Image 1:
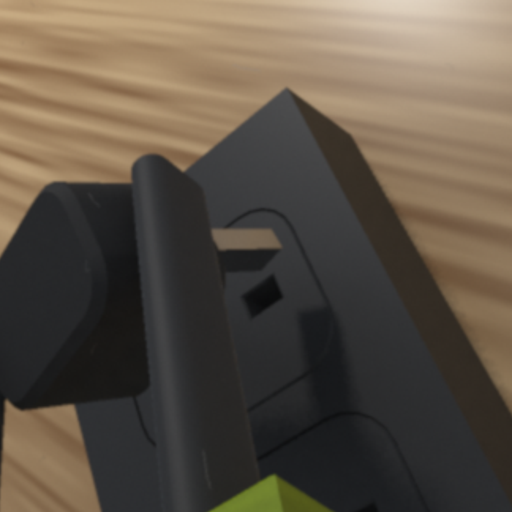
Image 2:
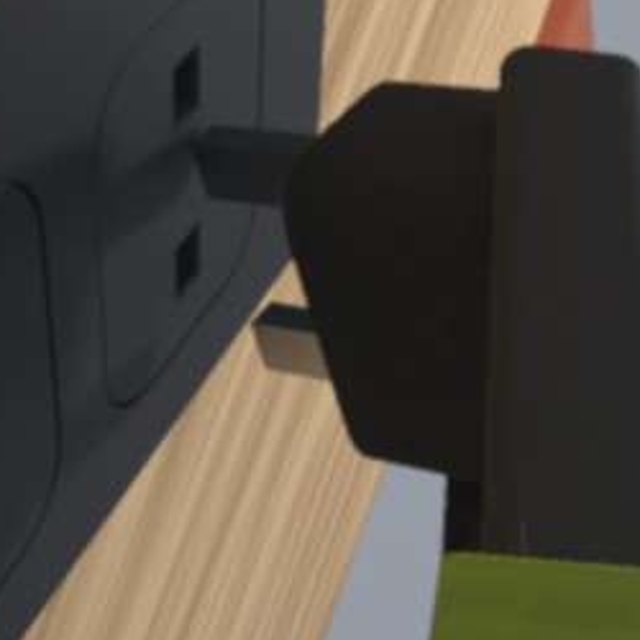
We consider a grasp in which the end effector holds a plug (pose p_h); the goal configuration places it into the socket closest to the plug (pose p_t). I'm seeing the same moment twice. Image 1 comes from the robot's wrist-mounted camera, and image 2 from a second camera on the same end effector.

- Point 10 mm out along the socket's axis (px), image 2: (278, 208)
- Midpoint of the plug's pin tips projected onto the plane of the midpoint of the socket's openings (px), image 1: (249, 296)
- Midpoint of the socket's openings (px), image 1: (214, 329)

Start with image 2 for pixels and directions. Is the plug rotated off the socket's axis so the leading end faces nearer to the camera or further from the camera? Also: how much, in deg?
19.7° further
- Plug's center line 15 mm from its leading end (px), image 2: (355, 268)
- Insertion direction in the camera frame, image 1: [0.71, 0.31, 0.63]
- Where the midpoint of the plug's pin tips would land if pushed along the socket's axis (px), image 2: (194, 237)

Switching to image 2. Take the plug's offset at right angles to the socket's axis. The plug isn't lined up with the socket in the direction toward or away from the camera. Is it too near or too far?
Too far

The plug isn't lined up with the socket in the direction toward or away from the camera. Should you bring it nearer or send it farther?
Nearer
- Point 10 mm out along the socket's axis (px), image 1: (179, 315)
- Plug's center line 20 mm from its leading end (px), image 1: (141, 294)
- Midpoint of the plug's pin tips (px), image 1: (233, 289)
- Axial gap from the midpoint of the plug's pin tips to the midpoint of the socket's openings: 4.8 mm

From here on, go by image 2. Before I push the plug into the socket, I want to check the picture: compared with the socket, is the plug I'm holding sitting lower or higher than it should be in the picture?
lower
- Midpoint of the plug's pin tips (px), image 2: (236, 250)
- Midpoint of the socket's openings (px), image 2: (187, 180)

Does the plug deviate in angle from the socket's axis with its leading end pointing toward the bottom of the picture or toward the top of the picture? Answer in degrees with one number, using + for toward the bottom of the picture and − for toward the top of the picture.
7.4

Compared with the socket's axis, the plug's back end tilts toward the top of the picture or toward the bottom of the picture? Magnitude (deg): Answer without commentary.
7.4° up
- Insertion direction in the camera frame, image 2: [-0.95, -0.29, 0.15]

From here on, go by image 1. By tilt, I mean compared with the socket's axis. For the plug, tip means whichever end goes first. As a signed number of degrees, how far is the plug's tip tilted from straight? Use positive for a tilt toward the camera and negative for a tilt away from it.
+4.2°

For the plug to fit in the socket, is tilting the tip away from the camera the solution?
Yes
